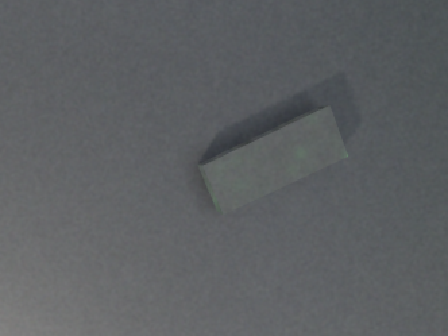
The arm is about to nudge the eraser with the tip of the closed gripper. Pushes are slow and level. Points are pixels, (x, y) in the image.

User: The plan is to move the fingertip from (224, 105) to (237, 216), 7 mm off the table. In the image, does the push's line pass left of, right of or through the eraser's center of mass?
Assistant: Left of it

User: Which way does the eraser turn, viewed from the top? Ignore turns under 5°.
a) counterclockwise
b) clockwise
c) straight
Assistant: a
